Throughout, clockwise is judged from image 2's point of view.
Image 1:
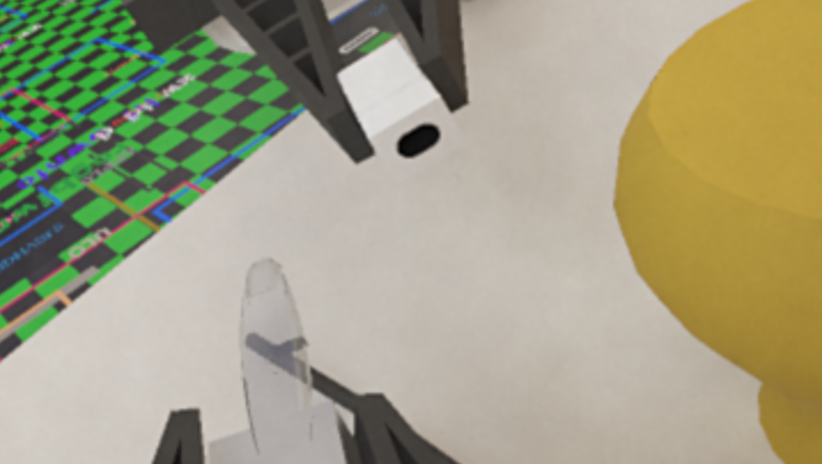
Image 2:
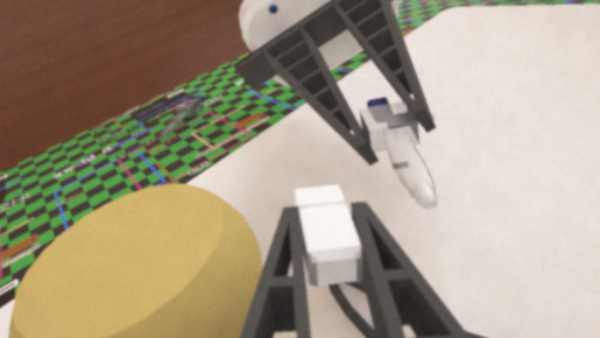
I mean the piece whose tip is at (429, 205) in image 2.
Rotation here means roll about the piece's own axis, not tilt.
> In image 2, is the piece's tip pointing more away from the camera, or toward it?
toward
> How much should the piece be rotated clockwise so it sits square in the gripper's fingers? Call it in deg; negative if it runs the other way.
-22.4
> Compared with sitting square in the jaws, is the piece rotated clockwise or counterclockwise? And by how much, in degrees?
clockwise, 22.4°
